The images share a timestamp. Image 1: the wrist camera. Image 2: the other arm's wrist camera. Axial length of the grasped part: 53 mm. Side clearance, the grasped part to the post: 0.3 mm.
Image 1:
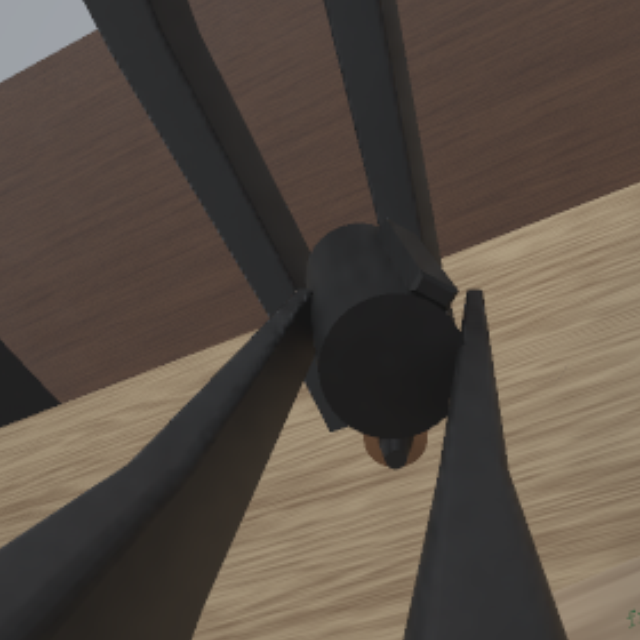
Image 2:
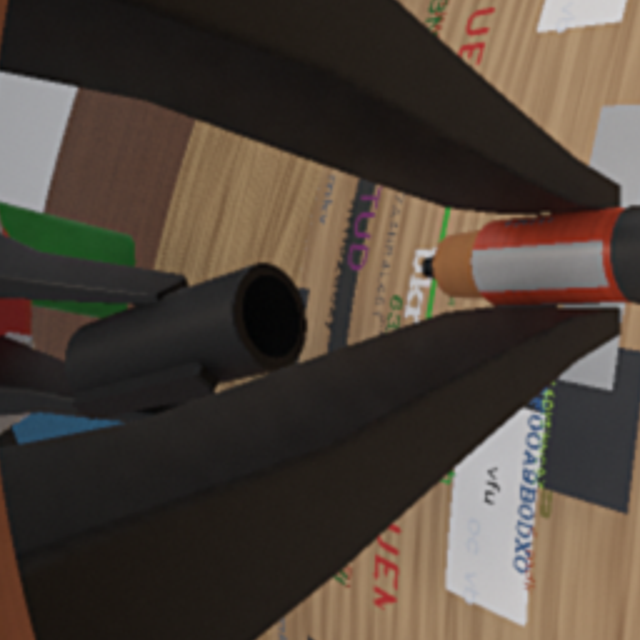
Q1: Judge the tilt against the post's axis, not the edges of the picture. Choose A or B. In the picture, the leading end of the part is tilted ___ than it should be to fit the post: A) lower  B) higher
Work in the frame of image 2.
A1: B

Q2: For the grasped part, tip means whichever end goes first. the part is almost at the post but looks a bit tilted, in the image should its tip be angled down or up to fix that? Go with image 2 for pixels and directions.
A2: its tip should be angled down.

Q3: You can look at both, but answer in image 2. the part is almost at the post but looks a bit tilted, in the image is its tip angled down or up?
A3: its tip is angled up.

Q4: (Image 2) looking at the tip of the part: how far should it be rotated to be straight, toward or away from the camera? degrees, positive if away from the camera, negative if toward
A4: -9°

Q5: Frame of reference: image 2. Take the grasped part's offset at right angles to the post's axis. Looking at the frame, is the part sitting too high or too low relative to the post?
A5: Too low

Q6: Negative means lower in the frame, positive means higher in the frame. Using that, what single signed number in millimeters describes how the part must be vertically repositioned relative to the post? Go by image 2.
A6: +6.2 mm

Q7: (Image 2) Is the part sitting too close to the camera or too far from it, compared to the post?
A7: Too close

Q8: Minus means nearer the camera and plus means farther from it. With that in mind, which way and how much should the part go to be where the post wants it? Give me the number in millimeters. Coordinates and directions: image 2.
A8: +31.1 mm

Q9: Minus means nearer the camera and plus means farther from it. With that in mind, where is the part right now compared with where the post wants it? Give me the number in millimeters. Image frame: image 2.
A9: -31.1 mm
